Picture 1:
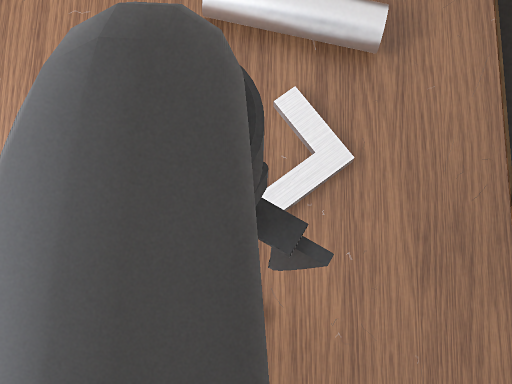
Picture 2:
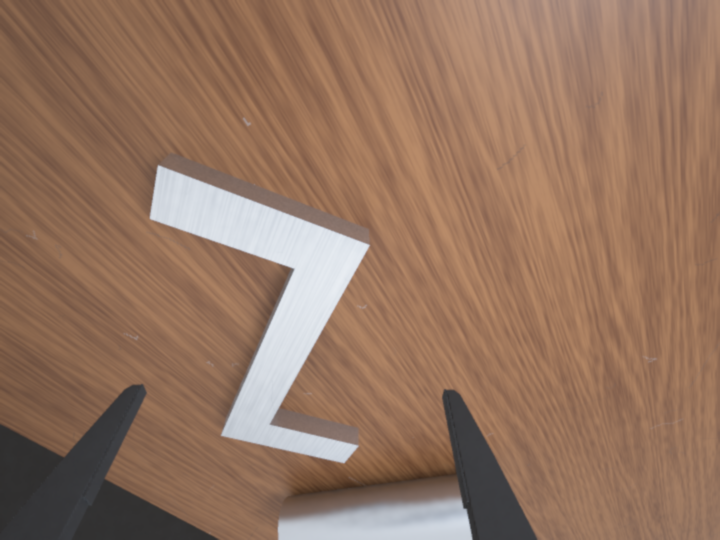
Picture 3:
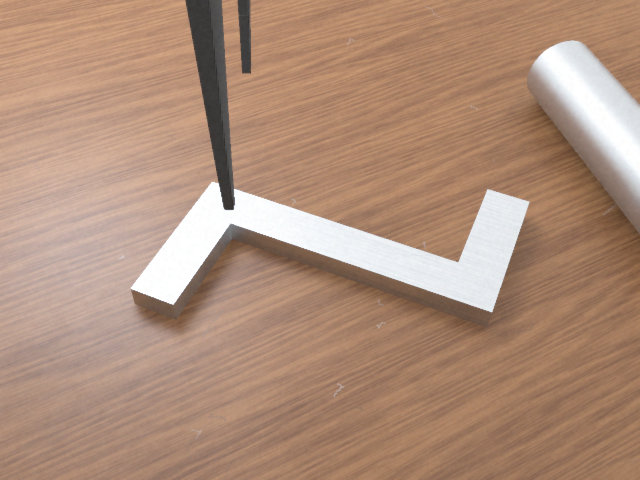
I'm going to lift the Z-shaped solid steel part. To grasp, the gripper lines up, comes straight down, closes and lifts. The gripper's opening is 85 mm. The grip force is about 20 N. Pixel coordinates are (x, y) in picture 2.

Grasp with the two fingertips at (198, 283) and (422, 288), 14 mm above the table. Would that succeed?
No
